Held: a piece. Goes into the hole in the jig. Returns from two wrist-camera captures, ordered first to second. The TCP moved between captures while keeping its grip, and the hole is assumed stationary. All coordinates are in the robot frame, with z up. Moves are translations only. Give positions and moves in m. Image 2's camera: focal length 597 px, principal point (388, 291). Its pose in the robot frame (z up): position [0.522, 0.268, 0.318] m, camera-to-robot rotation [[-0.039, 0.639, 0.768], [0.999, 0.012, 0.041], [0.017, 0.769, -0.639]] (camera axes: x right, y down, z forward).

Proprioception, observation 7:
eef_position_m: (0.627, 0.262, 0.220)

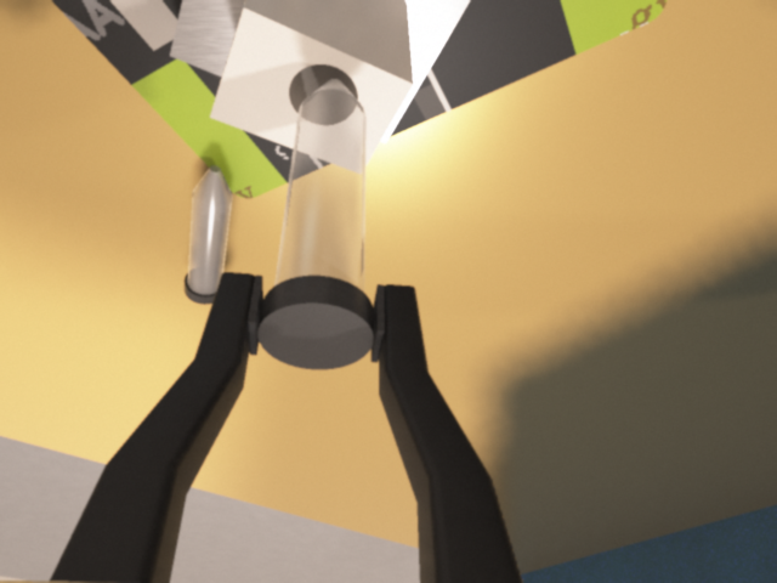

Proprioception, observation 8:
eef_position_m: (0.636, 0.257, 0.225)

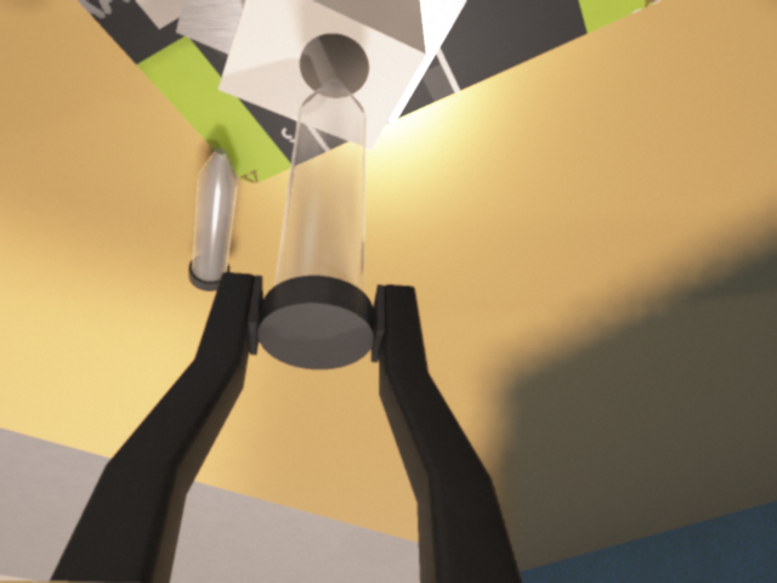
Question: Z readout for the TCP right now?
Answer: 0.225 m
